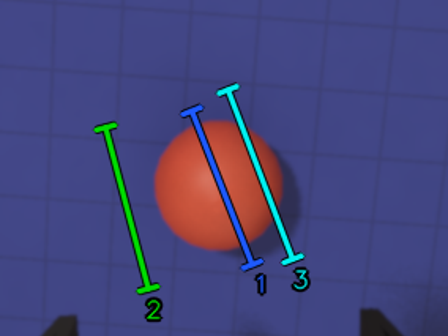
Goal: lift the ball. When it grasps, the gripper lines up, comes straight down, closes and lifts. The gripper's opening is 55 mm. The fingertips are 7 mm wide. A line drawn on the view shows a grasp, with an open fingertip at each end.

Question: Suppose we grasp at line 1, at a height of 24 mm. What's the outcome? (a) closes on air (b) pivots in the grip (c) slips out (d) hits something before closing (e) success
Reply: e
